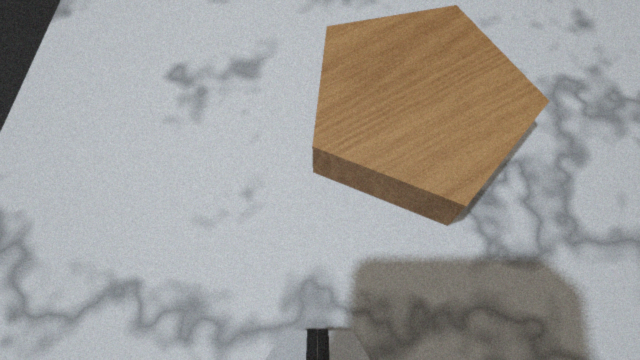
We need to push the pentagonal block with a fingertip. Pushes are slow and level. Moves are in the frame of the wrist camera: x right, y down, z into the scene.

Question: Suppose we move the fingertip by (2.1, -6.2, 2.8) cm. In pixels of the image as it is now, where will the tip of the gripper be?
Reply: (386, 108)

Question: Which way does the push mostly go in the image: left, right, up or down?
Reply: up

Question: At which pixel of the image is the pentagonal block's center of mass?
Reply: (415, 106)

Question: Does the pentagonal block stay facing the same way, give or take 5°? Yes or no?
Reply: No
